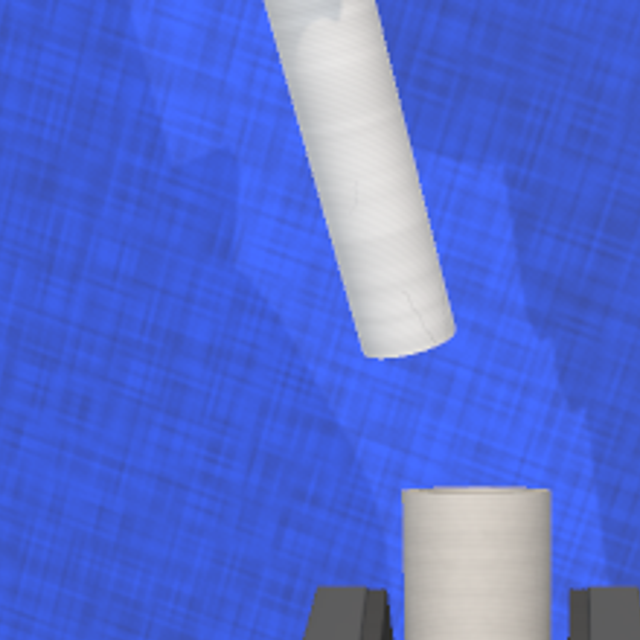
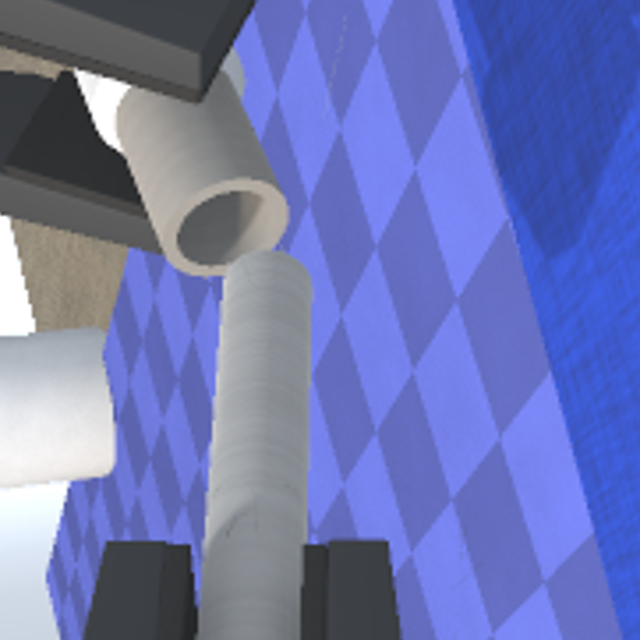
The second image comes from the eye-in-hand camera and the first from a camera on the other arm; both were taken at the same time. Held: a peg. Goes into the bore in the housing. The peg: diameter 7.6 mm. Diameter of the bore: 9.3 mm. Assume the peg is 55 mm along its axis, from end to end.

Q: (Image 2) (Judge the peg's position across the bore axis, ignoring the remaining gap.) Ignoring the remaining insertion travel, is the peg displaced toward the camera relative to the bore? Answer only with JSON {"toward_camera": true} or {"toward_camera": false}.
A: {"toward_camera": true}

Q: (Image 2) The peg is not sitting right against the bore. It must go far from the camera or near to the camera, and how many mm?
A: Far from the camera, by 5.0 mm.
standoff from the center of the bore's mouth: 11.8 mm
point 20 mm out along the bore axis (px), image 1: (473, 232)
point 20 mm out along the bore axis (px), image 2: (298, 398)
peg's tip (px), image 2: (267, 286)
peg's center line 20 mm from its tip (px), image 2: (260, 446)
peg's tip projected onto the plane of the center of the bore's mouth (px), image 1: (412, 490)
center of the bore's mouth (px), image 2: (225, 229)

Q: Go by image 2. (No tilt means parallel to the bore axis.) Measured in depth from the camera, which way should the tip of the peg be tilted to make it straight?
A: Toward the camera
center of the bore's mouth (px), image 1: (476, 490)
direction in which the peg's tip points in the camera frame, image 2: [0.00, -0.76, 0.65]
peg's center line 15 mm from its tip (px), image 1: (357, 145)
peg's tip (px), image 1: (409, 340)

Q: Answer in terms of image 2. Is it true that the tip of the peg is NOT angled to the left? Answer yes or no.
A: yes
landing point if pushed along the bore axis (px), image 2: (225, 187)
